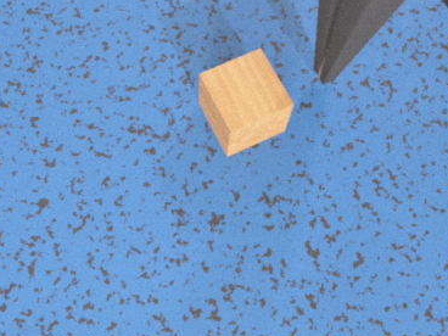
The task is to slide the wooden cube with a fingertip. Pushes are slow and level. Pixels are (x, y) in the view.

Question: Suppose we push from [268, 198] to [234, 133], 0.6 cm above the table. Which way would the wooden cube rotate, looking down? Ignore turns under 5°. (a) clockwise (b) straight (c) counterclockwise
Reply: a
